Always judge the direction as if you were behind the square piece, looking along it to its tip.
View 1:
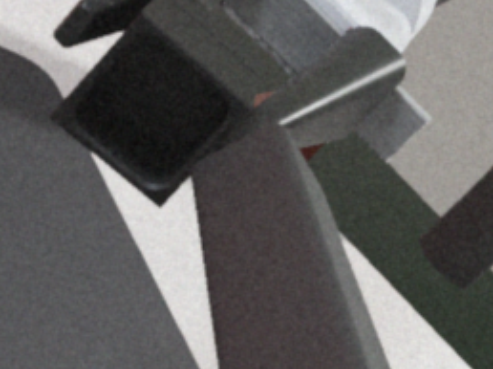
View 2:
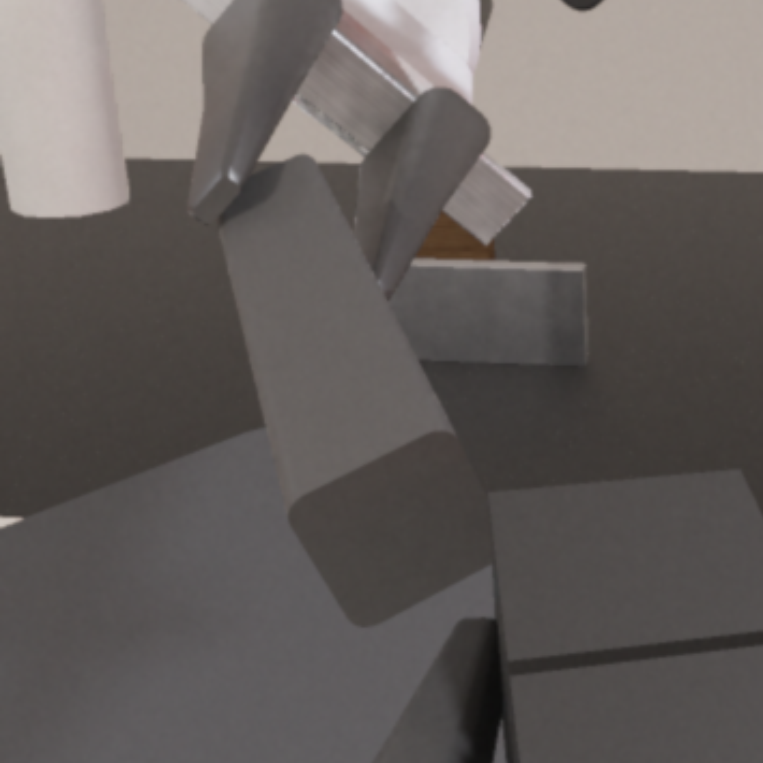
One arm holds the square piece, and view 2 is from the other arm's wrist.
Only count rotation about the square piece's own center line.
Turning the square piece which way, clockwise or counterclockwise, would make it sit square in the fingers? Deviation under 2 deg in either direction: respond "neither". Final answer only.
Clockwise
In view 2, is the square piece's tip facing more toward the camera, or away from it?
Toward
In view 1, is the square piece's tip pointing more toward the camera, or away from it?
Away
